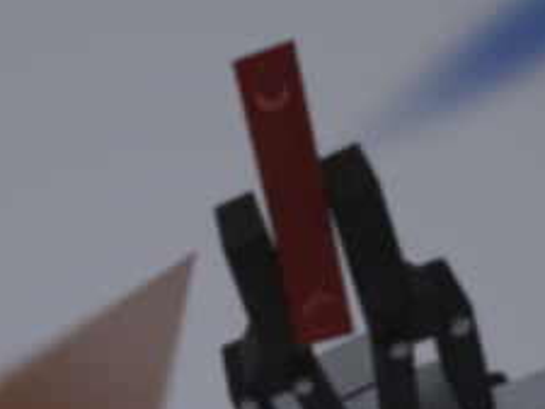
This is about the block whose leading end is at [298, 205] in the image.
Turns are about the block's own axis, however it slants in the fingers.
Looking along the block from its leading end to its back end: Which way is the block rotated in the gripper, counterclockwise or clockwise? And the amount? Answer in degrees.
7° clockwise
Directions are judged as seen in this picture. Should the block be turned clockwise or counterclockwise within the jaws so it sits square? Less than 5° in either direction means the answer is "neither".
Counterclockwise
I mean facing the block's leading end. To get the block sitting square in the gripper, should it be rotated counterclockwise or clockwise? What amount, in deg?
7° counterclockwise
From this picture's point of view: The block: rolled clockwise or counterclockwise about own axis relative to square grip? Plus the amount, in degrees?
7° clockwise
